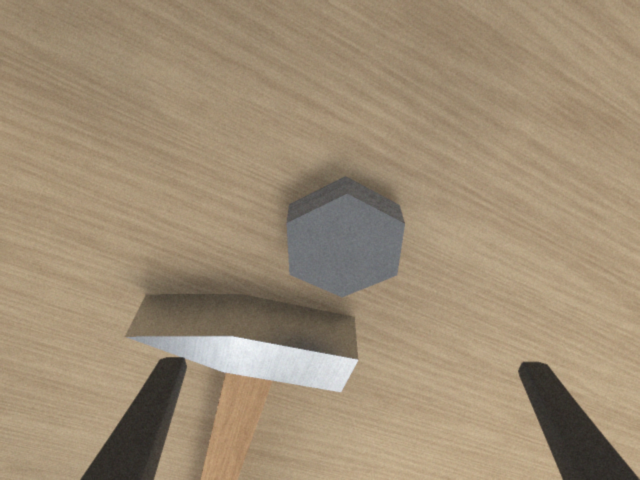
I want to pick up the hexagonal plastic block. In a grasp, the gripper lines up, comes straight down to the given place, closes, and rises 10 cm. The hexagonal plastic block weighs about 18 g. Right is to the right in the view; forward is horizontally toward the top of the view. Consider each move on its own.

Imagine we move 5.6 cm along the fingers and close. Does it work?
Yes

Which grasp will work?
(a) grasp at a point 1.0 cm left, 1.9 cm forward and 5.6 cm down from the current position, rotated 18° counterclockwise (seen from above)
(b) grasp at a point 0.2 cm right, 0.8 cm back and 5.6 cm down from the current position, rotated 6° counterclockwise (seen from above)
(b)

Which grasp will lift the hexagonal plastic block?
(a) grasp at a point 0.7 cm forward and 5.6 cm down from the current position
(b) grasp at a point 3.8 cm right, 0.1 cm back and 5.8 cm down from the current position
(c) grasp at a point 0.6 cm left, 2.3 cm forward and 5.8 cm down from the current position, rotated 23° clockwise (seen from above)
(a)

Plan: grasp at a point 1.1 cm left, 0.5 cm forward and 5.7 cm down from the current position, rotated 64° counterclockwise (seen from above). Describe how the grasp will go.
A finger hits the hammer on the way in.

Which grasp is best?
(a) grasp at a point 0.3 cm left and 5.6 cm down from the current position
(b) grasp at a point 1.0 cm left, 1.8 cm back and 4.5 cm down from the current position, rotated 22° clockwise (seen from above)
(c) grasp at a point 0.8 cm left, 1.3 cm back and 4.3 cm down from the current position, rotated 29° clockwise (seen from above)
(a)
